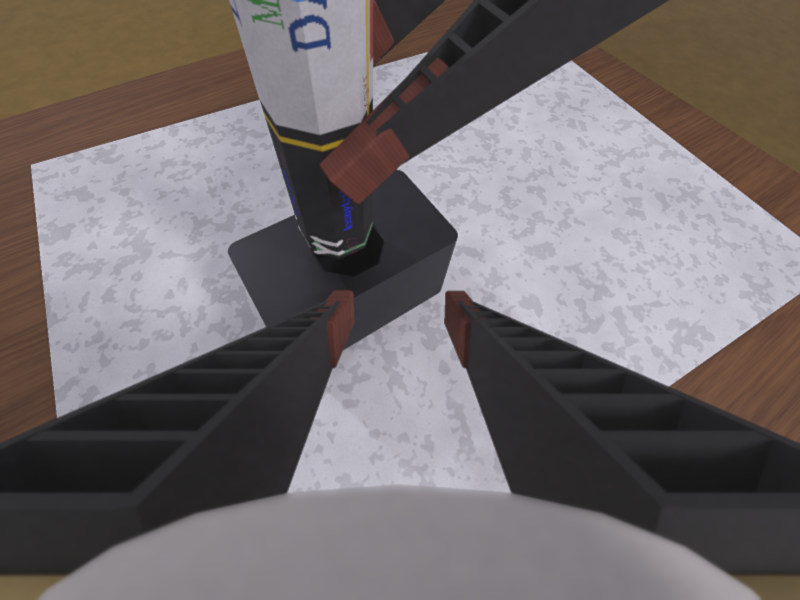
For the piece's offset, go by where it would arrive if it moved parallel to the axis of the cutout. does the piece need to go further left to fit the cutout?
no
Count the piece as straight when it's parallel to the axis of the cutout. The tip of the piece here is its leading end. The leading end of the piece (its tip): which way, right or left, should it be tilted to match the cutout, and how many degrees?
Right, 2.7°
